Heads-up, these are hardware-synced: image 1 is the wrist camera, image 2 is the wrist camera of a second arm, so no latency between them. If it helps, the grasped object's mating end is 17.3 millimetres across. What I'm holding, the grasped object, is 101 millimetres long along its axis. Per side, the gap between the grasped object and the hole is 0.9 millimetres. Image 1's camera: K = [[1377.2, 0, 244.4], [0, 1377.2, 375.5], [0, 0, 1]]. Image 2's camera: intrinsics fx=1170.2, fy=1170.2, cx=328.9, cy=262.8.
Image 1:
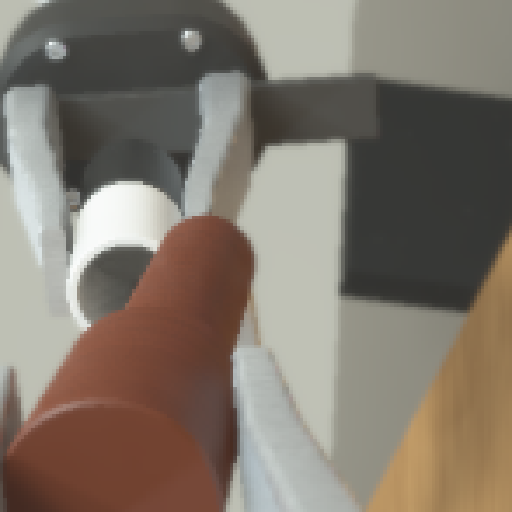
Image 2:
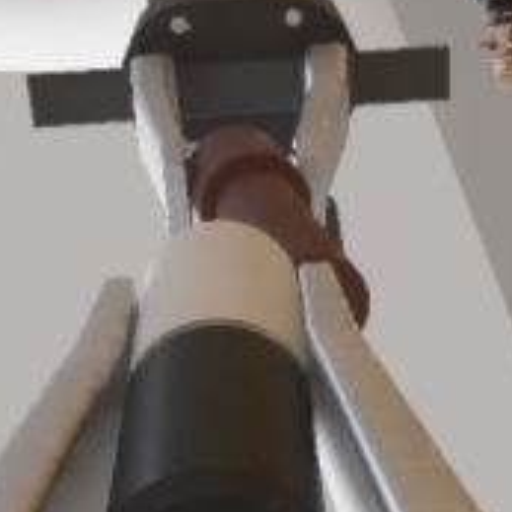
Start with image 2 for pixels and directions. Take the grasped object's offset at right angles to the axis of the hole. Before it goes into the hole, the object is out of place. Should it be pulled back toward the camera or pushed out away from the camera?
Pulled back

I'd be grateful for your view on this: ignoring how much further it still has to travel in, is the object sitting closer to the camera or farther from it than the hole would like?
farther

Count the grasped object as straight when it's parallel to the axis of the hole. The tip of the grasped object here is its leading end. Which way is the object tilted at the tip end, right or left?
Right

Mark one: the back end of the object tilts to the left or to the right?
left

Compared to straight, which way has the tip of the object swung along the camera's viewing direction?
Toward the camera

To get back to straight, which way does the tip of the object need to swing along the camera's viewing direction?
Away from the camera

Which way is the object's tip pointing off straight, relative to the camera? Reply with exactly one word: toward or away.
toward

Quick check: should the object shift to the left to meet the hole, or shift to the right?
It should shift to the left.
